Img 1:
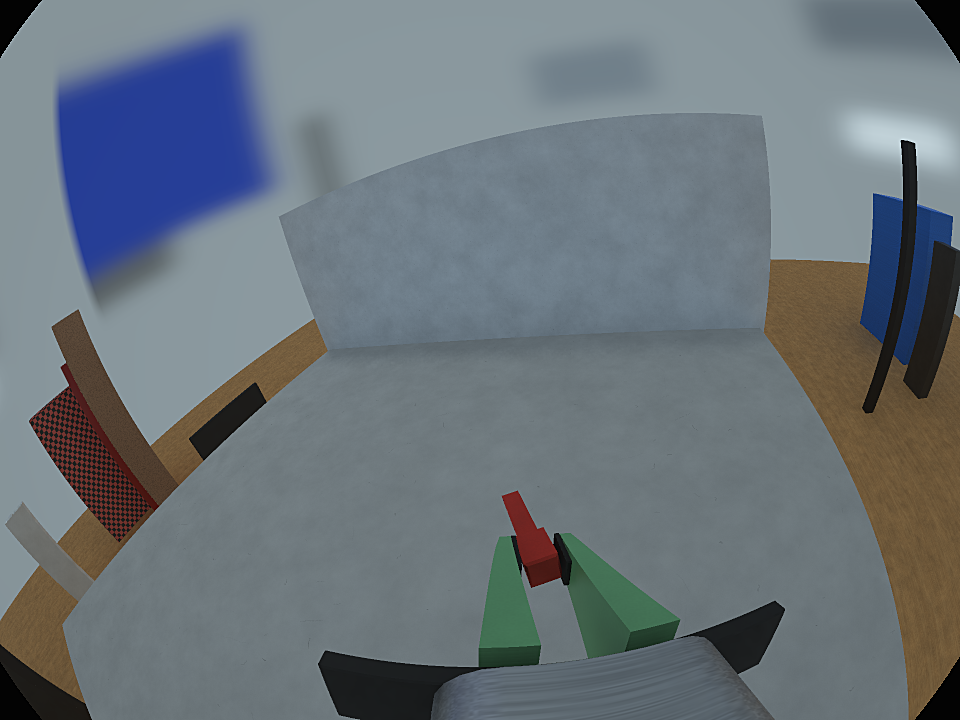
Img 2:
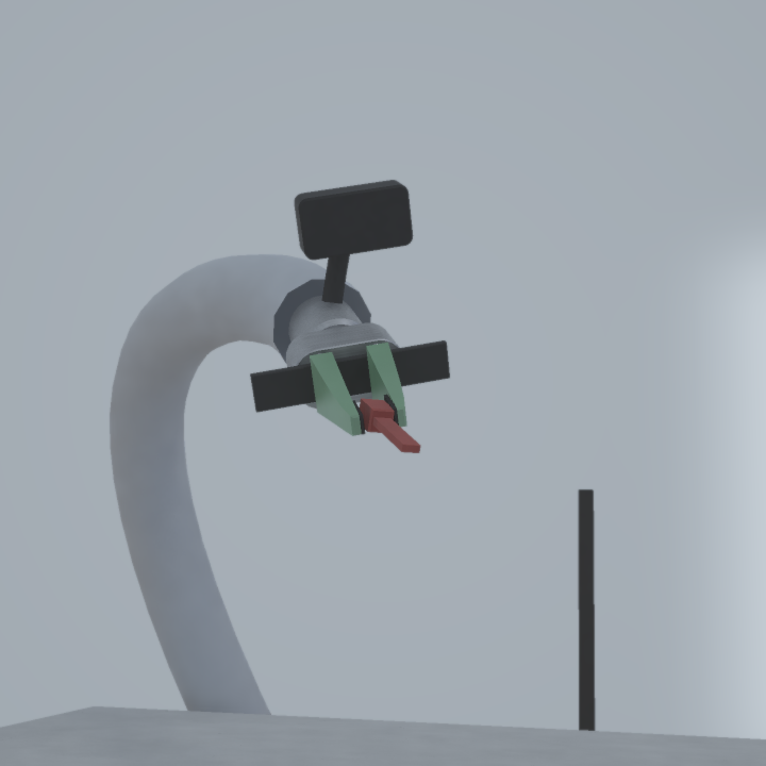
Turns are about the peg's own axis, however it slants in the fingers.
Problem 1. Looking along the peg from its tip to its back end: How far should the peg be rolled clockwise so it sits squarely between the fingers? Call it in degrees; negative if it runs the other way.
-16

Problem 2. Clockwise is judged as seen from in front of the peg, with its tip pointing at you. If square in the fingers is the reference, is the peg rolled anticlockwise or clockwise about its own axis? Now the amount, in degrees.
16 deg clockwise

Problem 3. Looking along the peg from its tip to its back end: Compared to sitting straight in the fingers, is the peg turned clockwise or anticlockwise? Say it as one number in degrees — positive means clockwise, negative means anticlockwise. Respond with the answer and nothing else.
+16
